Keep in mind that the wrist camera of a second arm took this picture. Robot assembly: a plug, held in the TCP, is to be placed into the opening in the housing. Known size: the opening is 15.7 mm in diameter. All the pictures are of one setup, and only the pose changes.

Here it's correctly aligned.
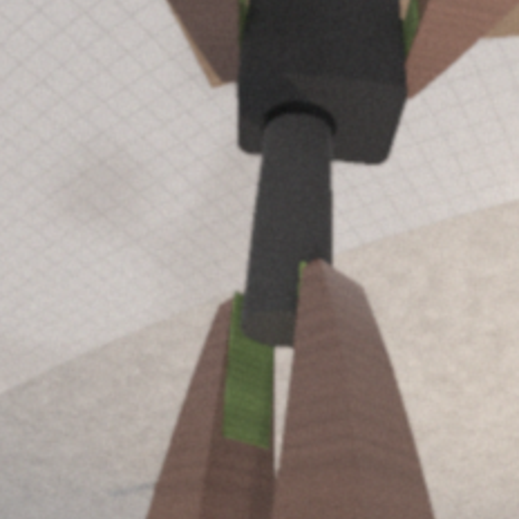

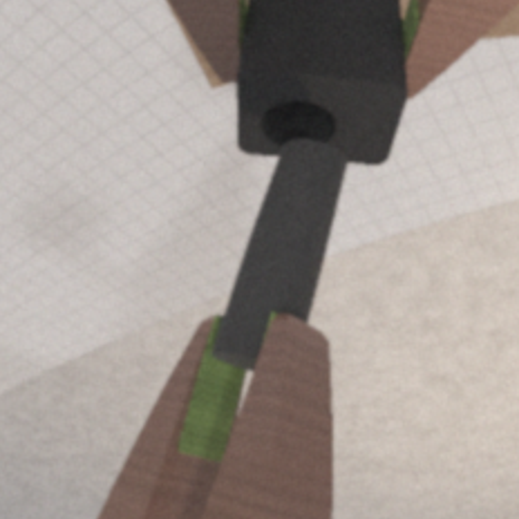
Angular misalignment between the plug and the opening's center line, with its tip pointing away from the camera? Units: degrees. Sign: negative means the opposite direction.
-11
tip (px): (314, 156)
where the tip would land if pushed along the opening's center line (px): (315, 129)

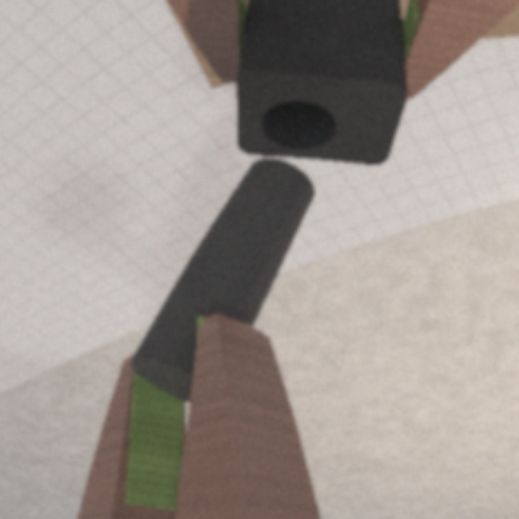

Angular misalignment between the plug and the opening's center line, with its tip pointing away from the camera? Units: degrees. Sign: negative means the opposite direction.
2
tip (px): (281, 182)
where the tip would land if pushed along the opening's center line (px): (286, 117)

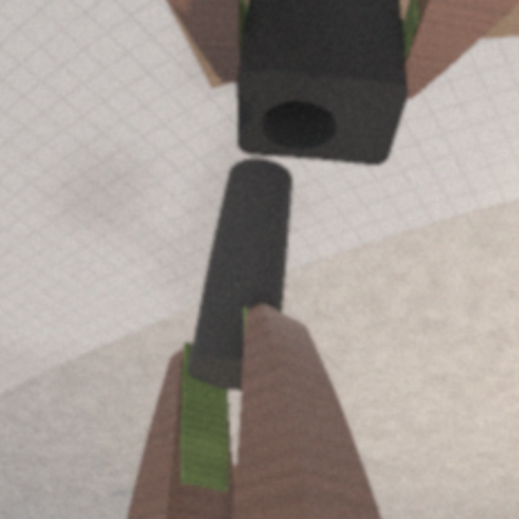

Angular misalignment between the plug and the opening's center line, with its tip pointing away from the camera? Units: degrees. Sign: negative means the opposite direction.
1
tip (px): (260, 178)
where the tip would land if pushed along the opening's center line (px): (263, 145)

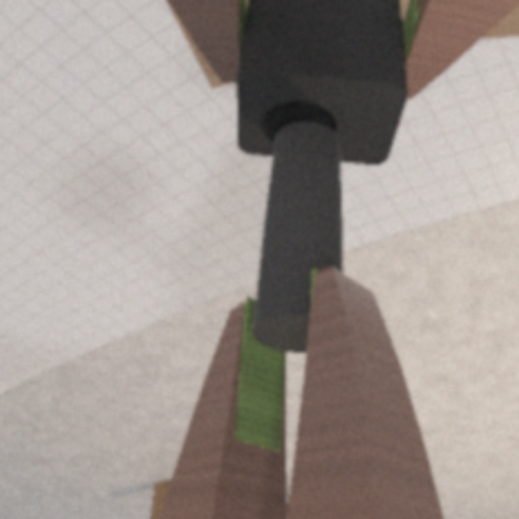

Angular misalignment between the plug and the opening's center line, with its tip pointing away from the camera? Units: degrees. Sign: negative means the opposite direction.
1
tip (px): (307, 143)
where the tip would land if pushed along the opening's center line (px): (307, 134)

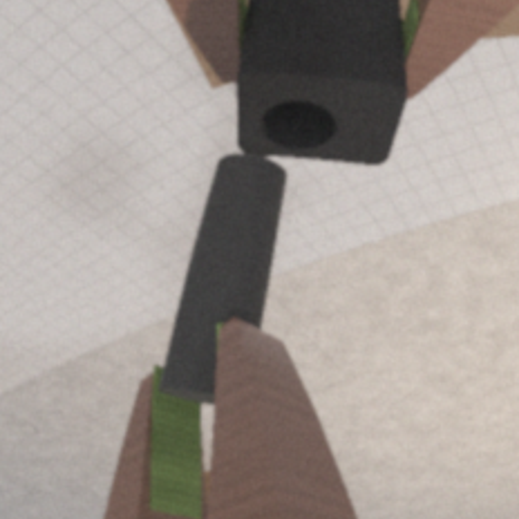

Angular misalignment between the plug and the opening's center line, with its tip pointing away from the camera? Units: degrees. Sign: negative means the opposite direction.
-10
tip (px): (252, 170)
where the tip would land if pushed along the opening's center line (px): (258, 113)

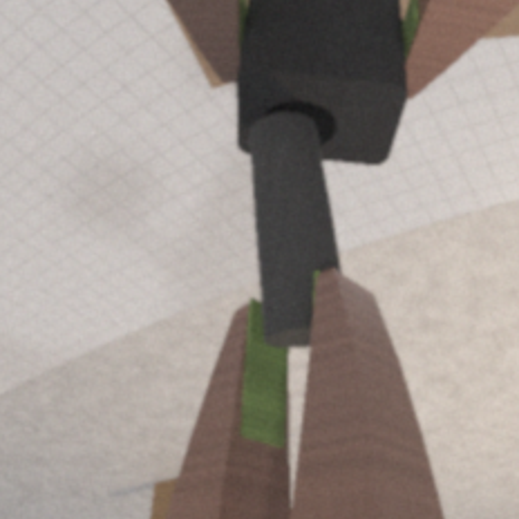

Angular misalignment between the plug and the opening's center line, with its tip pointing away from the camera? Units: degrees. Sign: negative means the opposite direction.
-10
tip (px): (282, 130)
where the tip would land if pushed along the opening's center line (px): (282, 123)

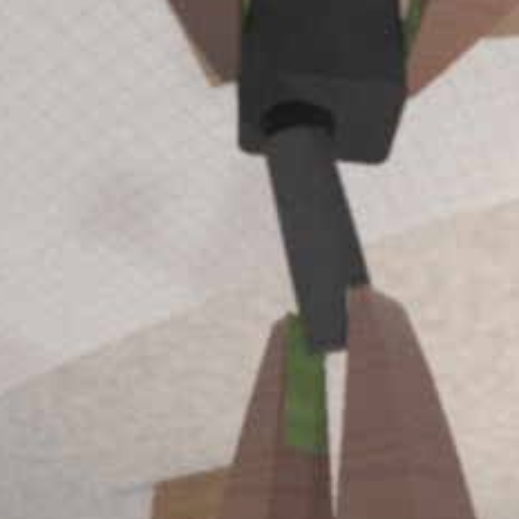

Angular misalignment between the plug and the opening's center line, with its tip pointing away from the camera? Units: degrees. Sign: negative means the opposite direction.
-17
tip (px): (294, 140)
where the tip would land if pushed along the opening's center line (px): (295, 130)
